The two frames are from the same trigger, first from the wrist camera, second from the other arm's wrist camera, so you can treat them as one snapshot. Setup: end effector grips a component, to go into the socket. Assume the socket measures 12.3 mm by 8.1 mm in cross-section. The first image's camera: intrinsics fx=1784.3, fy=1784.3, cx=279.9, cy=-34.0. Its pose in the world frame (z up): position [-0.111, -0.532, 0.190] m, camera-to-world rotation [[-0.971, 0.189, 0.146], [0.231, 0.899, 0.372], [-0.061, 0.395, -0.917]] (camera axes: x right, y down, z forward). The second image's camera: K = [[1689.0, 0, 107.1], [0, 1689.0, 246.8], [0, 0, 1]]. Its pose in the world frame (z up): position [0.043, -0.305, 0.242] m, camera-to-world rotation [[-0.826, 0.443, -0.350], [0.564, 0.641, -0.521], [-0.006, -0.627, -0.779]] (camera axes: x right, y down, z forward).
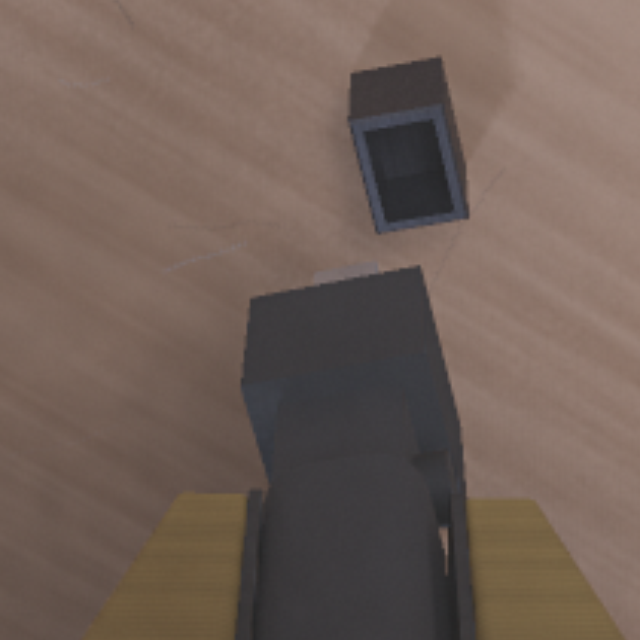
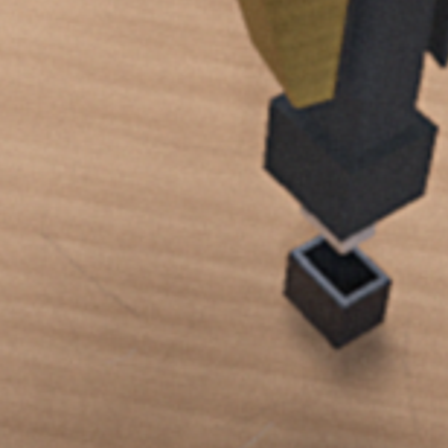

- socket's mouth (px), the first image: [409, 172]
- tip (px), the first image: [356, 307]
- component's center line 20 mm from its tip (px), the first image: [356, 421]
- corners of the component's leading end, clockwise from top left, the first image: [316, 271], [375, 260], [396, 343], [339, 353]
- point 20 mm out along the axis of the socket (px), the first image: [410, 268]
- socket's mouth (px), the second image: [340, 265]
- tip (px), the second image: [336, 225]
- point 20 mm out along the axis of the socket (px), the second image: [352, 189]
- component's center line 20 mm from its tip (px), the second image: [349, 137]
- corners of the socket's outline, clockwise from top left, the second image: [299, 252], [335, 232], [381, 277], [344, 299]
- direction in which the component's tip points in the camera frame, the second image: [0.00, 0.66, 0.75]
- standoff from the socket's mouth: 19.3 mm
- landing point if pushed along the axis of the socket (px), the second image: [325, 297]
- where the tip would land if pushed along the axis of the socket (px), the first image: [360, 212]

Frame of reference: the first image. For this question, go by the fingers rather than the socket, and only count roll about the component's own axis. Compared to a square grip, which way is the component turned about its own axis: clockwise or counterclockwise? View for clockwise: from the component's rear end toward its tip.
counterclockwise

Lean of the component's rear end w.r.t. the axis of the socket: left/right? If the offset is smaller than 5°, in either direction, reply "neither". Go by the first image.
neither

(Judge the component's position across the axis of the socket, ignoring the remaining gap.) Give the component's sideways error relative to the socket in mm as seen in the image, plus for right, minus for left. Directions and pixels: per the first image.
-5.5 mm

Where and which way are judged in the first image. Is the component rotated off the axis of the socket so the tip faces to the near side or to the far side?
far side

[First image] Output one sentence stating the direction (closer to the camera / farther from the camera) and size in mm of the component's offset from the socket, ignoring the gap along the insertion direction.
The component is 5.4 mm farther from the camera.

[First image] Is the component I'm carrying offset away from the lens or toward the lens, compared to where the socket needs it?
It's offset away from the lens.

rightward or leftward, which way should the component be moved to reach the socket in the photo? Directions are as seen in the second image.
rightward

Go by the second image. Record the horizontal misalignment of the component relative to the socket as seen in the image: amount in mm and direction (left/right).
1.6 mm left
